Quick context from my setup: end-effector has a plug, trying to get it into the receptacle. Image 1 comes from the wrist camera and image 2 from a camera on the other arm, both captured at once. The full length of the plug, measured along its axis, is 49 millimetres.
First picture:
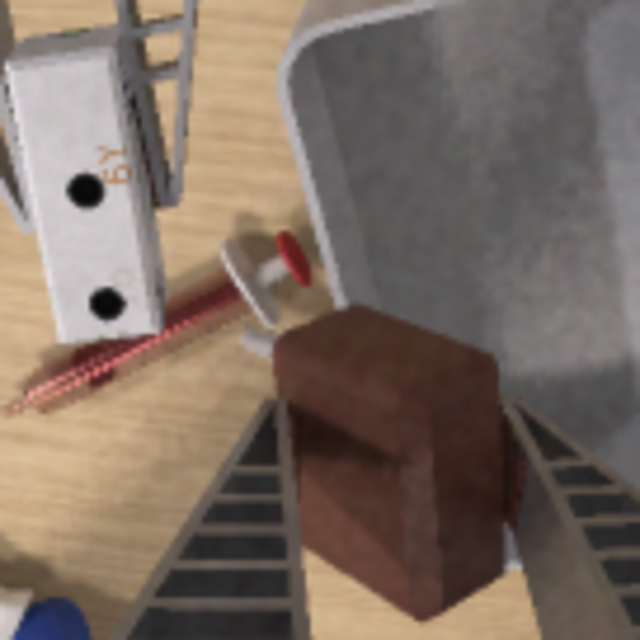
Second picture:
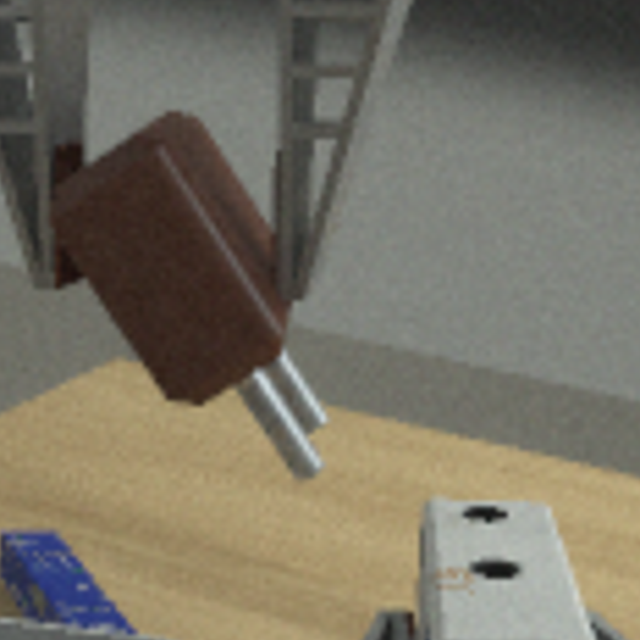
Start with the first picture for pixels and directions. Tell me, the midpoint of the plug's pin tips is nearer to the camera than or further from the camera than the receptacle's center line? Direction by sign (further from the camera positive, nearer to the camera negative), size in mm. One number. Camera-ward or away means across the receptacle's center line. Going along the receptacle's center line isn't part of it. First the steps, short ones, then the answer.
The first picture: tip at x=260, y=390, receptacle at x=96, y=248
The second picture: tip at x=315, y=449, receptacle at x=490, y=540
Let g be the gap along the axis, d the offset away from the first picture's camera, and s the offset to the right in the first picture
s ≈ 27.5 mm
In the first picture it looks 14.8 mm out along the axis: 0.39 g + 0.9 d - 0.18 s = 14.8
In the second picture it looks 10.5 mm out along the axis: 0.94 g + 0.33 d + 0.05 s = 10.5
Solving: g = 2.4 mm, d = 20.9 mm
Answer: 20.9

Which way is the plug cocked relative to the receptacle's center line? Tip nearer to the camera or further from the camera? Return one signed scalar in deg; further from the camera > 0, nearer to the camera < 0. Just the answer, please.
12

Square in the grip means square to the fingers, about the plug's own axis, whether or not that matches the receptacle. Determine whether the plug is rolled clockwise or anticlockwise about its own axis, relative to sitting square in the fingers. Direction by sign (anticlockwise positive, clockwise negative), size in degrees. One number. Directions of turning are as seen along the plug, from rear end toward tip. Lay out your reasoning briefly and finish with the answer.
Across its tip, its midline runs from x=250, y=324 to x=269, y=453
Square in the fingers, that would run from x=260, y=321 to x=259, y=457
So it's rolled about 10° anticlockwise
Answer: 10

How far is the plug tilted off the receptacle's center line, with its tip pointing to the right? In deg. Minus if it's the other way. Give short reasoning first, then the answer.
Tip at x=260, y=390
30 mm back along its center line: x=379, y=453
If it were straight, that would be at x=264, y=497
The difference has a component of 112.1 px to the right
At about 7.15 px/mm, that's 112.1 / 7.15 = 15.7 mm
Its rear end leans asin(15.7 / 30) = 32° that way, so its tip points to the left
Answer: -32
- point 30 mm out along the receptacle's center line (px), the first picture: x=72, y=336
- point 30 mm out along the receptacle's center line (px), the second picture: x=505, y=285
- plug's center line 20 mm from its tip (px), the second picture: x=234, y=327
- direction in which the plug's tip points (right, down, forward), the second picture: [0.53, 0.81, 0.26]
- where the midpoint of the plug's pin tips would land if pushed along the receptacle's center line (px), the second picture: x=315, y=467
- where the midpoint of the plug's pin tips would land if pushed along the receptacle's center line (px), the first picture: x=259, y=383

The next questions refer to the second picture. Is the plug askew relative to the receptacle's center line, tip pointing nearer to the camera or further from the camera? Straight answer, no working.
further

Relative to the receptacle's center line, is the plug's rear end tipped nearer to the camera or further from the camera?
nearer
